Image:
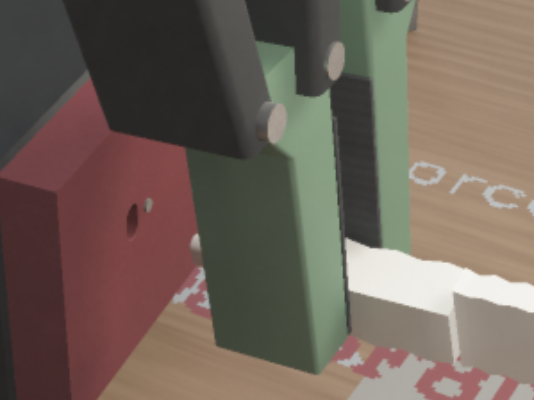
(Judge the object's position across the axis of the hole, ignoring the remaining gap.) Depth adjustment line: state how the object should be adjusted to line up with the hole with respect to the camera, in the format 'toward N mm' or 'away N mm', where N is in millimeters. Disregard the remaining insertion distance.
toward 2.6 mm
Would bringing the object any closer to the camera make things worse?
No
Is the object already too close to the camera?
No
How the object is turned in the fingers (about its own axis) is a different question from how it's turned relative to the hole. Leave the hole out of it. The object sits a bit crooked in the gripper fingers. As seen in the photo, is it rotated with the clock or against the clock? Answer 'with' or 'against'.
against
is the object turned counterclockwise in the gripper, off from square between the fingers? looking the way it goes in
yes
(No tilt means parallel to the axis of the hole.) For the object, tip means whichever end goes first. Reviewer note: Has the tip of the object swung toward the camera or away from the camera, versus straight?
The tip has swung 7° away from the camera.
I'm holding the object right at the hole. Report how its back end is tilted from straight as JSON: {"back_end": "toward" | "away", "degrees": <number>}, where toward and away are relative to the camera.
{"back_end": "toward", "degrees": 7}
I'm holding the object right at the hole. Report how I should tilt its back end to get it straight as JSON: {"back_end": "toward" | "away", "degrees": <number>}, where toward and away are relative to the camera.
{"back_end": "away", "degrees": 7}
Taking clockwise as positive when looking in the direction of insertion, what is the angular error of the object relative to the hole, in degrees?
-8°
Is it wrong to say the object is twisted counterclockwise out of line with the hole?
No
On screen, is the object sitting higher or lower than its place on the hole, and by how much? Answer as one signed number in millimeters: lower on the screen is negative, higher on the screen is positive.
-1.3 mm
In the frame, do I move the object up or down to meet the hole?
up
